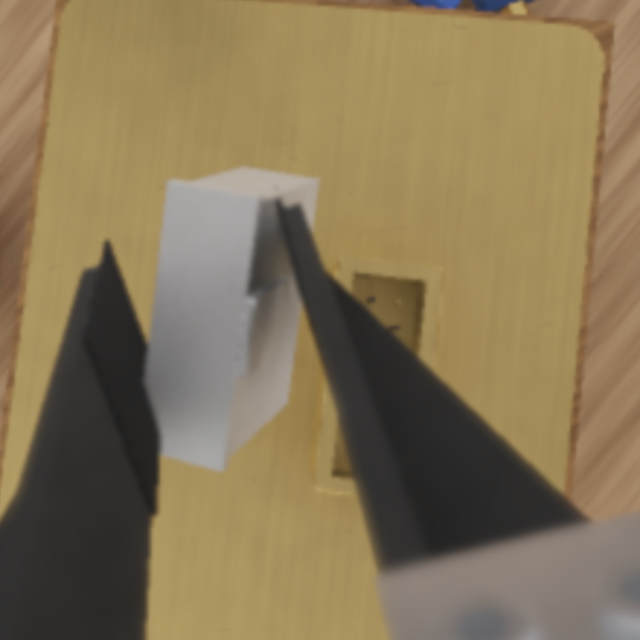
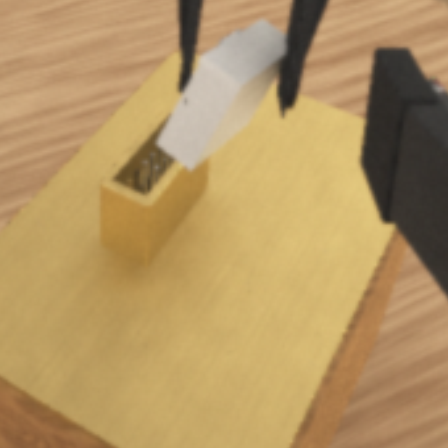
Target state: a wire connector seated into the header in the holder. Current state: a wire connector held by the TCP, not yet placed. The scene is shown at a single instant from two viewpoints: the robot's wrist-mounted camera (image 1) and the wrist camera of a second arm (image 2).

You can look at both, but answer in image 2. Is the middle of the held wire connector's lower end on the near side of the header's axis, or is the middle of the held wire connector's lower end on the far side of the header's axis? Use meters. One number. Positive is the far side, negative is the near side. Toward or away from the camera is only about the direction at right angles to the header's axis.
-0.0190
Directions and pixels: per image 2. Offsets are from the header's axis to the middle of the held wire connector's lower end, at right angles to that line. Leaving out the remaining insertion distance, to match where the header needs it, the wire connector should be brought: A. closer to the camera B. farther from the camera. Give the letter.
B
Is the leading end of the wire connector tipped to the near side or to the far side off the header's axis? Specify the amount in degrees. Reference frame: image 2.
Near side, 6°
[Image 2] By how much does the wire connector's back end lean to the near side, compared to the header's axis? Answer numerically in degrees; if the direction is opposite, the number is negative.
-6
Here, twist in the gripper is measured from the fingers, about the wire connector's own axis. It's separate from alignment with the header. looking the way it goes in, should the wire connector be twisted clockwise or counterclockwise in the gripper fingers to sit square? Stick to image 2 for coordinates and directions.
counterclockwise
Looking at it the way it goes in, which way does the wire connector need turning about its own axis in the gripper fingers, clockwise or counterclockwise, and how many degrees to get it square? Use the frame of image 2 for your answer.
26° counterclockwise
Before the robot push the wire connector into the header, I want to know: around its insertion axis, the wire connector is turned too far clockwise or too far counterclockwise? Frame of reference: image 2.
Too far clockwise
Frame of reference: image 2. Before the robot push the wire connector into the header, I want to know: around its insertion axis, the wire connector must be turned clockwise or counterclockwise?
Counterclockwise
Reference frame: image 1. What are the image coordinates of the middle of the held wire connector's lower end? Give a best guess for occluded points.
(266, 285)
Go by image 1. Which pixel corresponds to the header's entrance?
(379, 378)
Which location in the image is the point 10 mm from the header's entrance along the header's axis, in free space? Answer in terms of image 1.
(385, 380)
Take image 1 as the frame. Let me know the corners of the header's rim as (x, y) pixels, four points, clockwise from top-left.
(353, 272), (426, 280), (405, 487), (331, 476)
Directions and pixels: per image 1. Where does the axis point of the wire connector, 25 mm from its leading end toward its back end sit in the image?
(203, 322)
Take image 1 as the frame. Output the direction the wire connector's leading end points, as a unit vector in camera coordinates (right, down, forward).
[0.44, -0.13, 0.89]
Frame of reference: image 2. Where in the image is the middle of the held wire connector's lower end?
(204, 134)
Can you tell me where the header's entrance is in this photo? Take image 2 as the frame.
(158, 152)
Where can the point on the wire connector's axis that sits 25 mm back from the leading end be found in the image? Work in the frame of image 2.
(247, 58)
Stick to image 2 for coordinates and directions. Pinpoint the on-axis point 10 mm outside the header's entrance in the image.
(159, 127)
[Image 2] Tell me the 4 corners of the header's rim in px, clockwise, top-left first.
(169, 113), (202, 127), (146, 196), (111, 179)
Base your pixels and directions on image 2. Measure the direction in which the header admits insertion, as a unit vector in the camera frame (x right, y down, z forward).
[-0.03, 0.79, 0.62]
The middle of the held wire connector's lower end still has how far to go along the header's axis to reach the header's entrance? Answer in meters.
0.0267 m
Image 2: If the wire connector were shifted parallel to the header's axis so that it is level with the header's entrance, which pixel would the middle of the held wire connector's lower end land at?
(197, 204)
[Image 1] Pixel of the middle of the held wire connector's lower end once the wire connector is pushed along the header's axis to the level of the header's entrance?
(267, 292)
